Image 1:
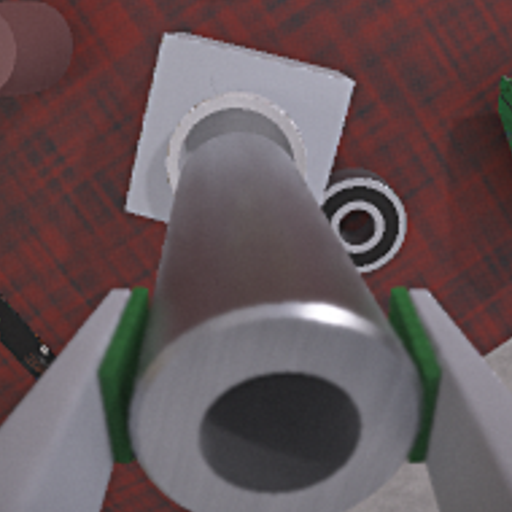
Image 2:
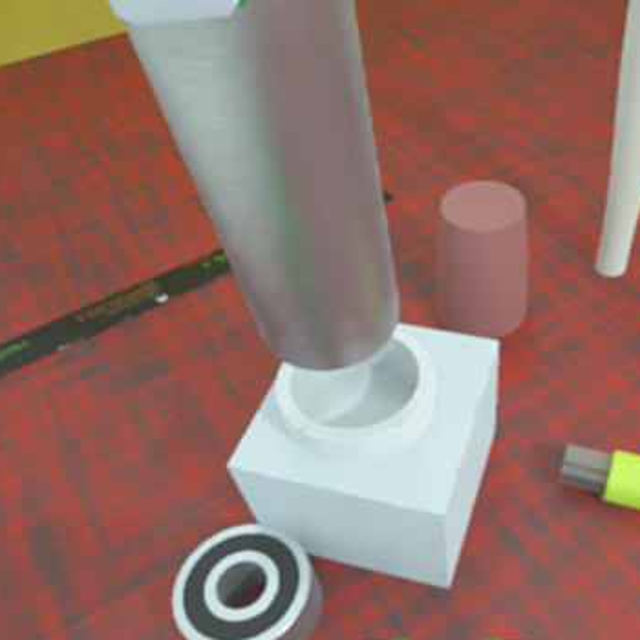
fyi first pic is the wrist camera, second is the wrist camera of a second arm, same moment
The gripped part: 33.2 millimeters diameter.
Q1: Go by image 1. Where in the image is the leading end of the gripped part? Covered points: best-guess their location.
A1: (239, 194)
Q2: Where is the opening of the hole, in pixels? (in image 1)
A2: (236, 166)
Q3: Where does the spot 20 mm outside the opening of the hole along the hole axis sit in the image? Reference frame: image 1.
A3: (232, 182)
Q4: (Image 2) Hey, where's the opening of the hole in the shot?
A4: (354, 376)
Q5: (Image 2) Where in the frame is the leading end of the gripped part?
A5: (330, 315)
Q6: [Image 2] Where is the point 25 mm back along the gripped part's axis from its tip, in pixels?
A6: (306, 232)
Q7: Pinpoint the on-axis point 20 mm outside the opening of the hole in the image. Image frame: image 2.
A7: (342, 322)
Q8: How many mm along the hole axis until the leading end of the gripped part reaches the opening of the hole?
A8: 24.5 mm
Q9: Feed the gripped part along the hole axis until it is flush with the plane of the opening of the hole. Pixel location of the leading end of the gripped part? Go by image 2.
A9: (346, 382)
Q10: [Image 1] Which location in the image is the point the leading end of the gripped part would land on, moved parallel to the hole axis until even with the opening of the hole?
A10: (243, 172)
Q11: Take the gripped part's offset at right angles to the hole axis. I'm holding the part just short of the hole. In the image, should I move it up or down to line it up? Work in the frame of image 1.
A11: up
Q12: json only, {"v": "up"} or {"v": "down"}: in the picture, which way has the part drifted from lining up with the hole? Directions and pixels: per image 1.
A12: {"v": "down"}
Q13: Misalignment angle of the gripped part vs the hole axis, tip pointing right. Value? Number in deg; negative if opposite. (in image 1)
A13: -5
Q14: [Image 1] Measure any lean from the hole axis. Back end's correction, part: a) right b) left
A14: b
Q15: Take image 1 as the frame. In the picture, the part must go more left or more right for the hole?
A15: More left
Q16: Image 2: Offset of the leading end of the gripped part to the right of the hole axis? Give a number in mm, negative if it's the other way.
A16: -2.5
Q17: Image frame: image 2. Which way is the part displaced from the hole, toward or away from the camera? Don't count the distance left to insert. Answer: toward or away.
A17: toward
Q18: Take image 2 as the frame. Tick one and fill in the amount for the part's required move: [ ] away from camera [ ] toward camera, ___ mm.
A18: Away from camera, 1.6 mm
